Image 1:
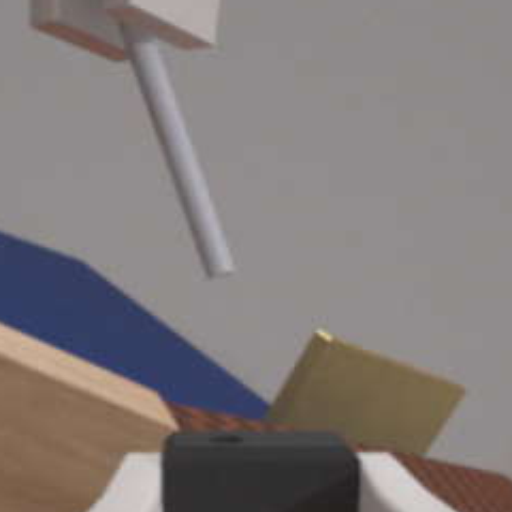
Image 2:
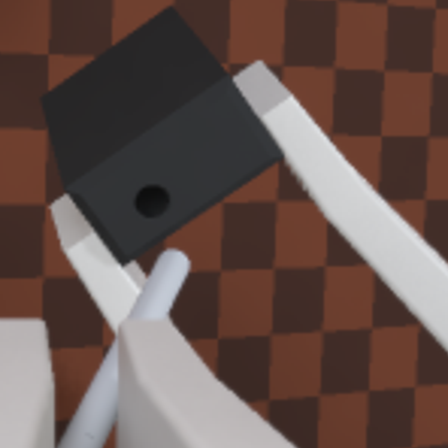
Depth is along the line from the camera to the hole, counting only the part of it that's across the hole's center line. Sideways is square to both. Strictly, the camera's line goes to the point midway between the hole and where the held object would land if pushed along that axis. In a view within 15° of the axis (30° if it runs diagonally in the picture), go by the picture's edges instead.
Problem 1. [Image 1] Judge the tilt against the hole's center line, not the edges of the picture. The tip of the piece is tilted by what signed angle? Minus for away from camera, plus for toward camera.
+7°

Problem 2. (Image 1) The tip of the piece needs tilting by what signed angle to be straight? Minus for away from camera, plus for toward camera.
-7°

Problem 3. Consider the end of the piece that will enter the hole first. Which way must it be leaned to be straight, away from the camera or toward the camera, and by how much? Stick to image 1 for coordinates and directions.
Away from the camera, 7°

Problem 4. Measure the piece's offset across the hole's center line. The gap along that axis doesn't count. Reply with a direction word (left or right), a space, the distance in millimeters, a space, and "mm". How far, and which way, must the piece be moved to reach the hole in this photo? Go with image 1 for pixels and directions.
right 1 mm

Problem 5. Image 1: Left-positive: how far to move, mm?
-1 mm

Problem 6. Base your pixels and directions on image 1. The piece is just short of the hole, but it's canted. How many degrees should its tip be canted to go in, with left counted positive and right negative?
+20°

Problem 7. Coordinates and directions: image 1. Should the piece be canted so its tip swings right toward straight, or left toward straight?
Left

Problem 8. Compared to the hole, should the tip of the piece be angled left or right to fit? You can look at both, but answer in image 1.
Left.
